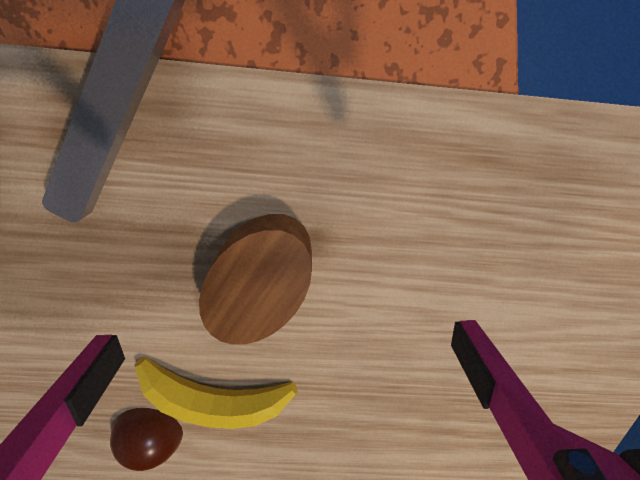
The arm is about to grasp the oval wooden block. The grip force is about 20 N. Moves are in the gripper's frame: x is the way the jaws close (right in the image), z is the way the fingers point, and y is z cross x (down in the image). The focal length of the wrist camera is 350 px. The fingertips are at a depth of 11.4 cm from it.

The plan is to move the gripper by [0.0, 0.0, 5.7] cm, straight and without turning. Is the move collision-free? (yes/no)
yes

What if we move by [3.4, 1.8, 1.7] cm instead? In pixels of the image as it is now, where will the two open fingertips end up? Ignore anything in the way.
[243, 348] and [516, 337]

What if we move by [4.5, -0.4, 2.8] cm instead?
[268, 282] and [540, 271]

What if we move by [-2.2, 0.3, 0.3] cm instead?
[63, 349] and [384, 336]

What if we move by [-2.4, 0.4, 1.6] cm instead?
[80, 325] and [371, 314]
